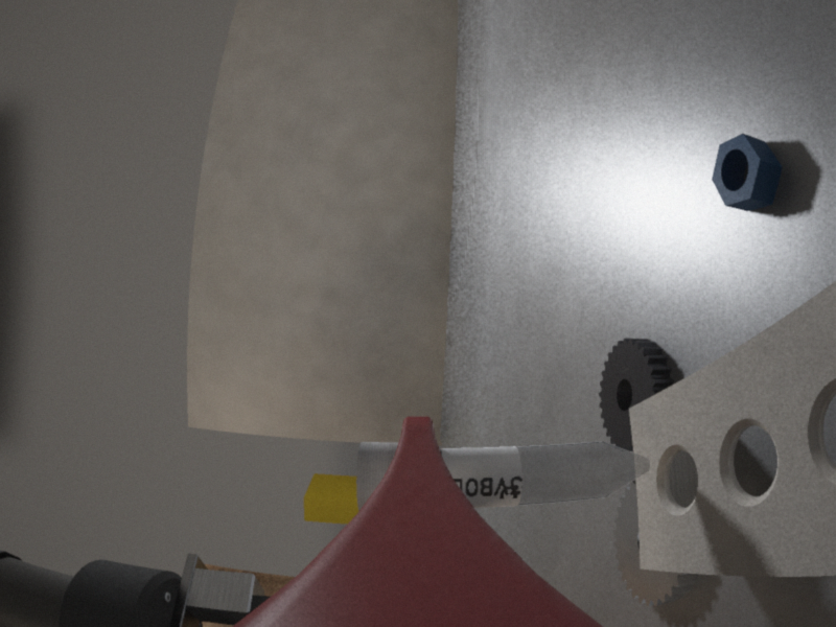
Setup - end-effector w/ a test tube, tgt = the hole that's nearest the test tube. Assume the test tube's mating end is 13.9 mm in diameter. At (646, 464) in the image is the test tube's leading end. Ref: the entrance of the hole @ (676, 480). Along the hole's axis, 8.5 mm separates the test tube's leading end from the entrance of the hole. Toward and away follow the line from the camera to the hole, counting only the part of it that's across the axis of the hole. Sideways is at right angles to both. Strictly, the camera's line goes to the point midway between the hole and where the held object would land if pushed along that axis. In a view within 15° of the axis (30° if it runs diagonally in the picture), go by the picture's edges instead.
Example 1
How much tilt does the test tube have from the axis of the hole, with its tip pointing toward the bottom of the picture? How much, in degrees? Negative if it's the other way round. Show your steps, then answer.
Tip at (646, 464)
50 mm back along its center line: (446, 478)
If it were straight, that would be at (448, 473)
The difference has a component of 4.7 px toward the bottom of the picture
At about 4.41 px/mm, that's 4.7 / 4.41 = 1.1 mm
Its tail end leans asin(1.1 / 50) = 1° that way, so its tip points toward the top of the picture
Final answer: -1

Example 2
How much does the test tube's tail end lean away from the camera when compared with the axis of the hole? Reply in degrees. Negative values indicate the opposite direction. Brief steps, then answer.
Tip at (646, 464)
50 mm back along its center line: (446, 478)
If it were straight, that would be at (448, 473)
The difference has a component of 2.8 px further from the camera
At about 0.67 px/mm, that's 2.8 / 0.67 = 4.2 mm
Its tail end leans asin(4.2 / 50) = 5° that way, so its tip points nearer to the camera
Final answer: +5

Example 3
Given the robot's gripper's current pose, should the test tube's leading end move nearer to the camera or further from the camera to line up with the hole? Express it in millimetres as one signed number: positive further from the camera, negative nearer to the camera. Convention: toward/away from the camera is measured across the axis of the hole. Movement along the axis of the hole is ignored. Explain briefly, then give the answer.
Tip at (646, 464), hole at (676, 480)
Gap along the axis ≈ 8.5 mm
Pushed straight in, it lands at (673, 461)
Its miss has a component of 1.8 px further from the camera
Scale that way ≈ 2.25 px/mm
Offset = 1.8 / 2.25 = 0.8 mm
Final answer: -0.8

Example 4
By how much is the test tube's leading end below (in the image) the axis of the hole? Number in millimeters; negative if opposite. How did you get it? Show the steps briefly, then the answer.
Tip at (646, 464), hole at (676, 480)
Gap along the axis ≈ 8.5 mm
Pushed straight in, it lands at (673, 461)
Its miss has a component of 18.7 px toward the top of the picture
Scale that way ≈ 3.86 px/mm
Offset = 18.7 / 3.86 = 4.8 mm
Final answer: -4.8
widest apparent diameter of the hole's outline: 59 px
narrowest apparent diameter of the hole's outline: 34 px
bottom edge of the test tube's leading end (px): (647, 471)
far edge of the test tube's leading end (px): (643, 465)
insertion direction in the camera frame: [1.00, 0.05, 0.07]
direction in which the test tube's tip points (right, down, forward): [1.00, 0.00, 0.00]
